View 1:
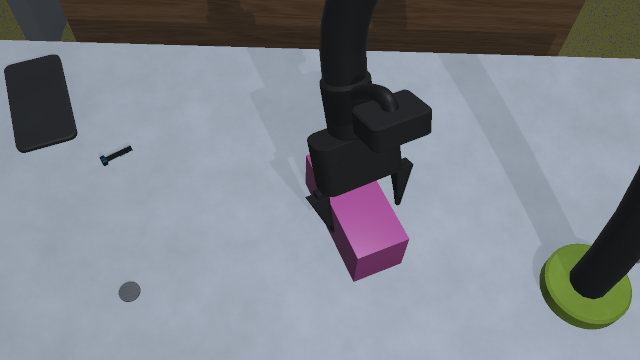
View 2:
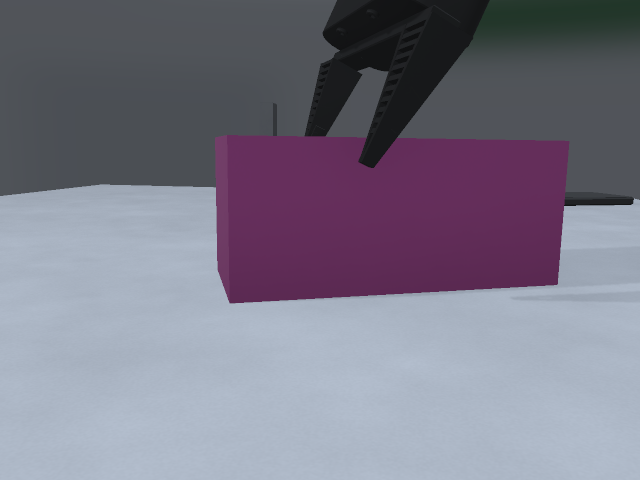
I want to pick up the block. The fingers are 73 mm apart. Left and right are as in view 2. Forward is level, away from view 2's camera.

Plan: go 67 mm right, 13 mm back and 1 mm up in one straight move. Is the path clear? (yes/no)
no
